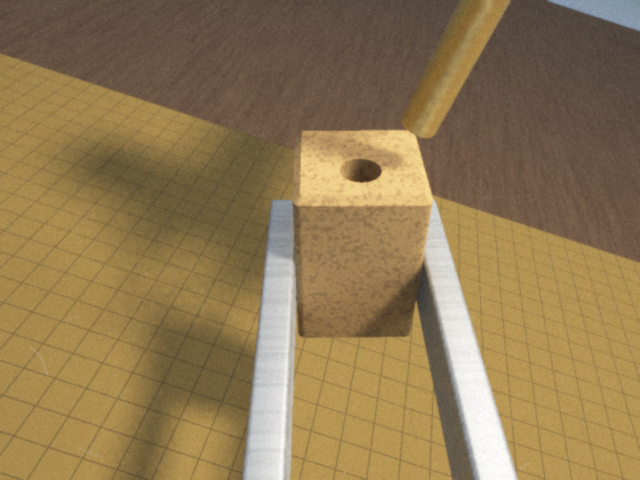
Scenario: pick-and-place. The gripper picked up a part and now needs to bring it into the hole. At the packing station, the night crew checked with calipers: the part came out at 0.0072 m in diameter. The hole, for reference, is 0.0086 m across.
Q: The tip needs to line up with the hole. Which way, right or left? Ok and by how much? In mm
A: left, 10.4 mm
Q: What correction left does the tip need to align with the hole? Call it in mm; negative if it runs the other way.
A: 10.4
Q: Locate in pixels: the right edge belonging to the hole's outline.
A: (381, 172)
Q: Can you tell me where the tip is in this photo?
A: (418, 125)
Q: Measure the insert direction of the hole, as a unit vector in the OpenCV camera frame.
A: [0.00, 0.75, 0.66]
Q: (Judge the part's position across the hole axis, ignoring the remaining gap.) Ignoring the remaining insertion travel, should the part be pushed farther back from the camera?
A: No.
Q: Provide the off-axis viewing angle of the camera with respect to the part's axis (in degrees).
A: 58.6°
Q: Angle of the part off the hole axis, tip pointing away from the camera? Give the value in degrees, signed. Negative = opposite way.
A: 5.1
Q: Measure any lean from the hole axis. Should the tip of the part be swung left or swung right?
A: It should be swung right.
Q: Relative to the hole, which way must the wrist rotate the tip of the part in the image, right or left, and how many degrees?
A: Right, 17.5 degrees
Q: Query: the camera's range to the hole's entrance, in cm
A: 11.2 cm
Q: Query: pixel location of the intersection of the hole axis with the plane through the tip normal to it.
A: (363, 129)
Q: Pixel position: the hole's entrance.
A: (360, 170)
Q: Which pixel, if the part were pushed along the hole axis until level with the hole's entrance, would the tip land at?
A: (412, 166)
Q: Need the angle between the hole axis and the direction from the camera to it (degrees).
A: 55.9°
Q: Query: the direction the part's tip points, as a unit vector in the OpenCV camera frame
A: [-0.29, 0.63, 0.72]
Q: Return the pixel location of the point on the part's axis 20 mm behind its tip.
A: (468, 31)
